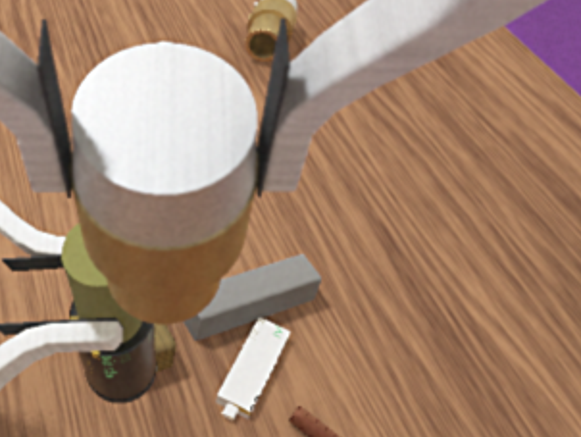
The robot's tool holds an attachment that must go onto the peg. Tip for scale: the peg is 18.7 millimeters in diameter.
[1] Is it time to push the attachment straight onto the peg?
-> No. Shift the attachment 14.1 mm to the left and 14.0 mm away from the viewer. Then slide it straight on.
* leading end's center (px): (163, 269)
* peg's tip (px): (99, 250)
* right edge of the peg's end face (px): (137, 246)
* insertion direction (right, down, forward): [0.00, 0.49, 0.87]
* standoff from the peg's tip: 16.3 mm
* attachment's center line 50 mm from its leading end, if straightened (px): (162, 140)
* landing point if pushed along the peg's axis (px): (164, 298)
